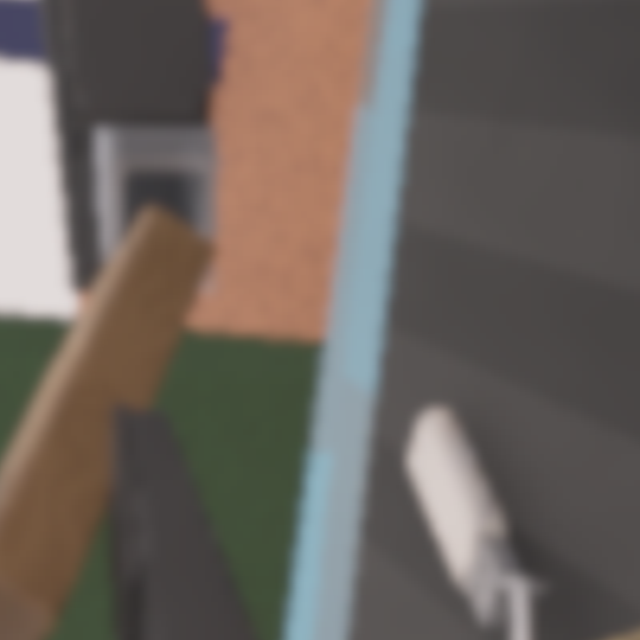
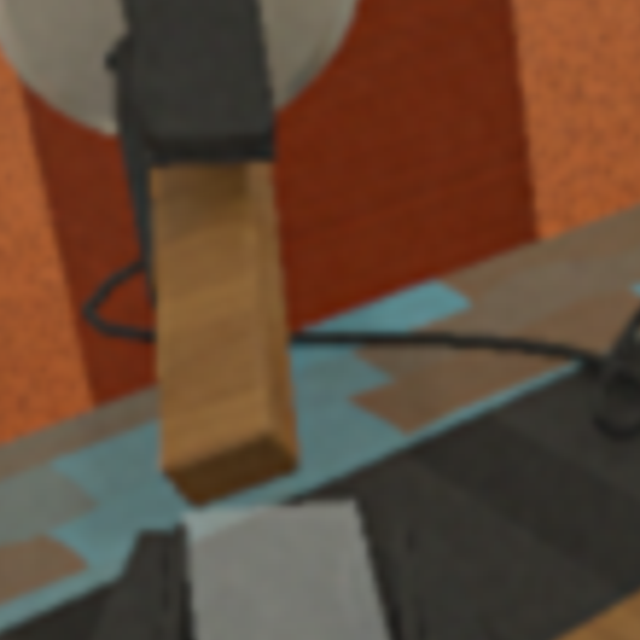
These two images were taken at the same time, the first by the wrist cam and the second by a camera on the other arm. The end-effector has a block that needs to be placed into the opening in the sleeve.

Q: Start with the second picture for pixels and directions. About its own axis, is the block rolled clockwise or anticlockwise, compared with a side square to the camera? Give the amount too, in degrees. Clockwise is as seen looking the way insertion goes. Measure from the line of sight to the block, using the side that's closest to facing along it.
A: clockwise, 24°
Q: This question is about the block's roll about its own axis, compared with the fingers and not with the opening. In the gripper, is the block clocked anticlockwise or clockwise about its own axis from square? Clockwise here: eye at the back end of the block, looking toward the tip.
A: clockwise
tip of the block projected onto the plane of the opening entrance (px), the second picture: (242, 545)
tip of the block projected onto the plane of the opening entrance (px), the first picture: (149, 204)
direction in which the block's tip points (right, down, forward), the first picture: [0.31, -0.46, 0.83]
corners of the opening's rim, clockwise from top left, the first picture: (122, 169), (205, 169), (200, 282), (119, 282)
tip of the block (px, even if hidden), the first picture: (156, 267)
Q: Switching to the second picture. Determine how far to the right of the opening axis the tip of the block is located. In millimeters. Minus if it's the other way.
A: -2.9
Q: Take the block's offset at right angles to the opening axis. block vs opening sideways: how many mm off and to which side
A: 2.9 mm, left
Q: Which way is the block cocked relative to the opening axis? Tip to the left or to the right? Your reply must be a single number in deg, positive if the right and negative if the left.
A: -4
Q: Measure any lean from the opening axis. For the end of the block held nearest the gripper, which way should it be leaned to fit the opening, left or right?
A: left
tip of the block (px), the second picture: (231, 473)
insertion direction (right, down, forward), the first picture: [0.01, -0.46, 0.89]
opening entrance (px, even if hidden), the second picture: (269, 555)
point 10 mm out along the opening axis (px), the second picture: (261, 505)
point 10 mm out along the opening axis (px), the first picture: (167, 269)
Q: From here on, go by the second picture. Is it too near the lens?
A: Yes
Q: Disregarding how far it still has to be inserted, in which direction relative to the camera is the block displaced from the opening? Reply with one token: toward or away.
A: toward
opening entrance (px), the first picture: (162, 226)
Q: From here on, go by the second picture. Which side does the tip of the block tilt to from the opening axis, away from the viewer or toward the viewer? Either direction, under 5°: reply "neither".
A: away
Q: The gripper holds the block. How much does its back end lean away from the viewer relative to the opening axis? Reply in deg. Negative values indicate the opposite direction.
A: -17
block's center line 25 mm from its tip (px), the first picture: (97, 391)
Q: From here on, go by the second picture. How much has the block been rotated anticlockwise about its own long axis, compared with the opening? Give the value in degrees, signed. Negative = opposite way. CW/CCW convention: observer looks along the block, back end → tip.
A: -27
